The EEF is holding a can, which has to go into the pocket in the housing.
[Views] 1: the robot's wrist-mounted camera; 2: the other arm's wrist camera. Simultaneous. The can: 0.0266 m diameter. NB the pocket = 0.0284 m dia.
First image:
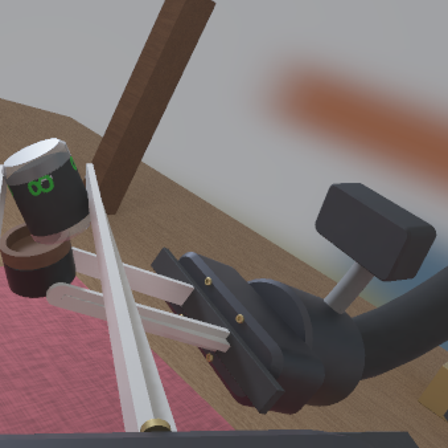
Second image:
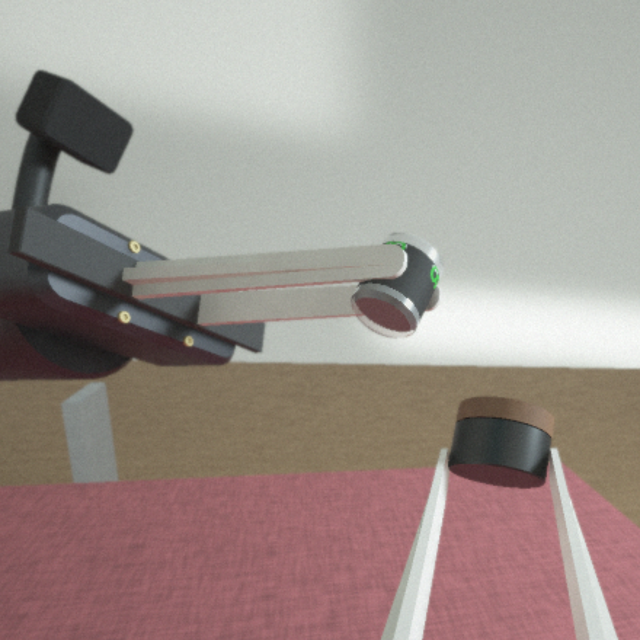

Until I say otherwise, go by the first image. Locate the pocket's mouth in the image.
(33, 236)
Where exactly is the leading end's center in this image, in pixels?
(66, 228)
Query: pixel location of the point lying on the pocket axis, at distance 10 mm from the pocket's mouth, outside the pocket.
(29, 219)
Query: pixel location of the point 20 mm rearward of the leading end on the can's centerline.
(45, 183)
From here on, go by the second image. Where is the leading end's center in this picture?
(381, 318)
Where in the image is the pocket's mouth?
(506, 414)
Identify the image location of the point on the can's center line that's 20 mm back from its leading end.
(401, 280)
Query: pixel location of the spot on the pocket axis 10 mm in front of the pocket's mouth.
(510, 388)
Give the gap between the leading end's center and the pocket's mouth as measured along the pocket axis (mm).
27.9
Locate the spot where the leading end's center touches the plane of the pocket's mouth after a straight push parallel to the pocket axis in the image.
(365, 387)
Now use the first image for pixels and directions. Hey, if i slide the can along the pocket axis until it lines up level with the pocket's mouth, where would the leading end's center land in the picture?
(77, 287)
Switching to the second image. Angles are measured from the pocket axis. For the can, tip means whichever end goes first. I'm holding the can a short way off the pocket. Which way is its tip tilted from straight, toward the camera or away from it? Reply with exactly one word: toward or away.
toward
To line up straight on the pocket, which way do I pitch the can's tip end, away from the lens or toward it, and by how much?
Away from the lens, 10.1°
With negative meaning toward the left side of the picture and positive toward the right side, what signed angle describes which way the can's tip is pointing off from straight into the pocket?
-9.6°
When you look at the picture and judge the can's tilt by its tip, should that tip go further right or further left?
The tip should go further right.
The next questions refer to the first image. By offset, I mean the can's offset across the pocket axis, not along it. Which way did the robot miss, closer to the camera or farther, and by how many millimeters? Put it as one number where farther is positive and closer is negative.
-50.2 mm
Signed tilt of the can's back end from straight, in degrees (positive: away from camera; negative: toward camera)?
+5.9°
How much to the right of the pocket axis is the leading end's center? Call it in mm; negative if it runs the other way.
+14.7
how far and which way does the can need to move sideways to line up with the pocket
14.7 mm left
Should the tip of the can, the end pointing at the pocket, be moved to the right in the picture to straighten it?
No
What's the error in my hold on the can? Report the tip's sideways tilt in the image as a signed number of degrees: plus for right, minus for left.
12.5°
